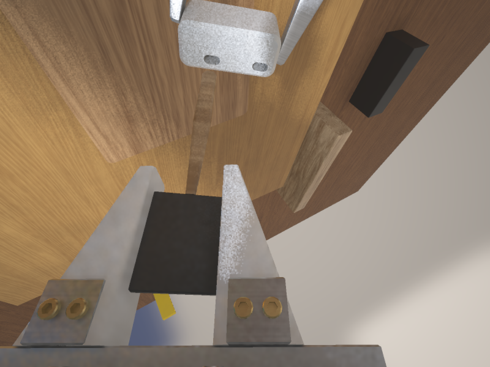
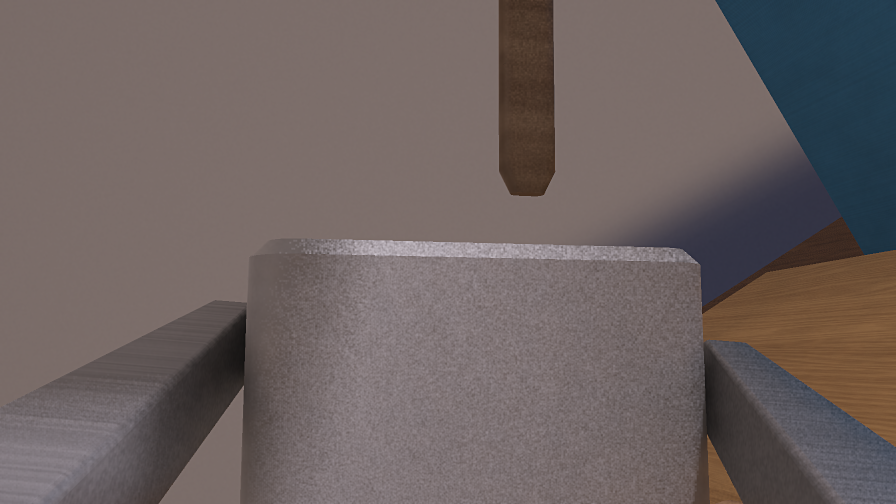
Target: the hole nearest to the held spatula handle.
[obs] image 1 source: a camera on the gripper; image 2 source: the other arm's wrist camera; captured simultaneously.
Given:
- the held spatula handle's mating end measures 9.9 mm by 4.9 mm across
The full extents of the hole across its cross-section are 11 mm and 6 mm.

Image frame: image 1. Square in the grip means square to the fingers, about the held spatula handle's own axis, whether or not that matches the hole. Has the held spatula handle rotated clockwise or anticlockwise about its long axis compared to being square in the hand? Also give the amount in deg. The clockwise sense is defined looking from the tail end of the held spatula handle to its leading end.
10° clockwise
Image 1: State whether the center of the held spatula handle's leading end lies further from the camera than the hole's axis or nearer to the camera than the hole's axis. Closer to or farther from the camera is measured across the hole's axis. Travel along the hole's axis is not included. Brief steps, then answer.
Image 1: leading end at [209, 73], hole at [211, 59]
Image 2: leading end at [527, 194], hole at [530, 260]
Let g be the gap along the axis, d the offset away from image 1's camera, and s the offset to the right in image 1
s ≈ 0.0 mm
In image 1 it looks 8.0 mm out along the axis: 0.47 g + 0.88 d = 8.0
In image 2 it looks 11.5 mm out along the axis: 0.99 g - 0.12 d + 0.02 s = 11.5
Solving: g = 11.9 mm, d = 2.7 mm
So: Further
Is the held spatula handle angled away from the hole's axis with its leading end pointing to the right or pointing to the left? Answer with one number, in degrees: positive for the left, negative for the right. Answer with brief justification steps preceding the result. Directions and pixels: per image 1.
Leading end at [209, 73]
50 mm back along its center line: [201, 123]
If it were straight, that would be at [202, 123]
The difference has a component of 0.5 px to the left
At about 1.88 px/mm, that's 0.5 / 1.88 = 0.3 mm
Its tail end leans asin(0.3 / 50) = 0° that way
So: 0
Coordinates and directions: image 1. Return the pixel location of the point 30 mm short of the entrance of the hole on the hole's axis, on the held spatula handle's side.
[208, 85]
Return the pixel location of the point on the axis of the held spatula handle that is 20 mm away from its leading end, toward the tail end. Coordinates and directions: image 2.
[526, 83]
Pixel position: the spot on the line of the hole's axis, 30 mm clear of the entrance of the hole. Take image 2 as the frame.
[528, 88]
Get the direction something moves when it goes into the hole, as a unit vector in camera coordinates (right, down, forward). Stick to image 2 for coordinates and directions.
[0.00, 0.99, -0.13]
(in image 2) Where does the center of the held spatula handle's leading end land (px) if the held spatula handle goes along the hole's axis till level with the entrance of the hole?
[527, 262]
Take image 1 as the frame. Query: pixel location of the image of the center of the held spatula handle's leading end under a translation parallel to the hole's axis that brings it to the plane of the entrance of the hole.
[211, 63]
